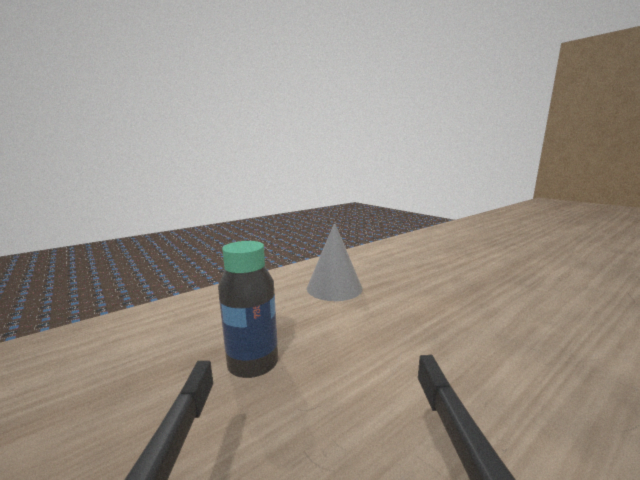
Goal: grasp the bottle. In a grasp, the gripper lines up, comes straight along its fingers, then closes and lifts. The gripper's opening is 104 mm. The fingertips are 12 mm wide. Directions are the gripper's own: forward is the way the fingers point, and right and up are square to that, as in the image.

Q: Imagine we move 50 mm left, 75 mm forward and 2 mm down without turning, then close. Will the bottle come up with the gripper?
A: Yes

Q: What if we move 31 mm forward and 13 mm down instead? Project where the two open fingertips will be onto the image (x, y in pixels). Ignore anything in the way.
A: [229, 354] and [399, 350]

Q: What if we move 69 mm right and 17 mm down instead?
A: [348, 395] and [545, 390]

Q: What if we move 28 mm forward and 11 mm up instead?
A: [225, 322] and [404, 318]

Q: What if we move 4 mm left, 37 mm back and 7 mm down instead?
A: [174, 453] and [436, 445]
